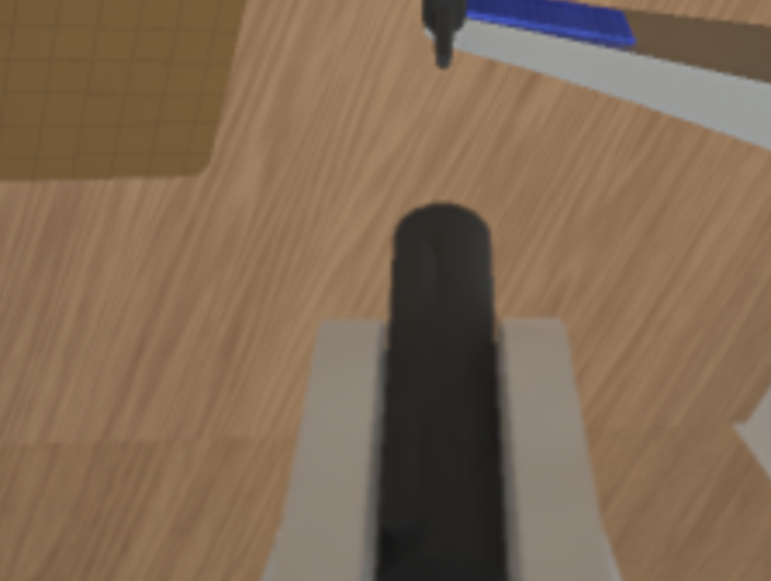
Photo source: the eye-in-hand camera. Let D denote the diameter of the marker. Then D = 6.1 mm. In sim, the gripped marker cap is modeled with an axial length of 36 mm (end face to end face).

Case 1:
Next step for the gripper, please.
Move the gripped marker cap 2.2 mm towards the camera. Then push it straight on.
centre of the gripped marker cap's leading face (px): (442, 238)
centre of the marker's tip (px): (443, 62)
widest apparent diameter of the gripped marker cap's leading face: 98 px
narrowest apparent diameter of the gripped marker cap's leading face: 75 px
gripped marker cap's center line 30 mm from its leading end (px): (441, 520)
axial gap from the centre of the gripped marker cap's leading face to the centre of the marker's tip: 27.5 mm
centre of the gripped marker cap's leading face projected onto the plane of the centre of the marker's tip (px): (442, 78)
